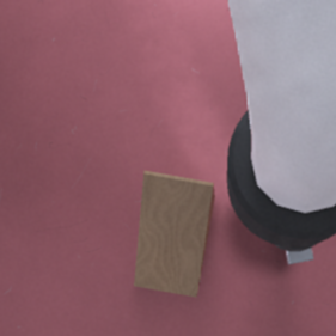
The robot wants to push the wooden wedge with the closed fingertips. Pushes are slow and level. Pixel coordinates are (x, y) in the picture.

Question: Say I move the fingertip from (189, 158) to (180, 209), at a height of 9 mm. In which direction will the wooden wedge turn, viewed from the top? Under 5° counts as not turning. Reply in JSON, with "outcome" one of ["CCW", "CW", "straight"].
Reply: {"outcome": "straight"}
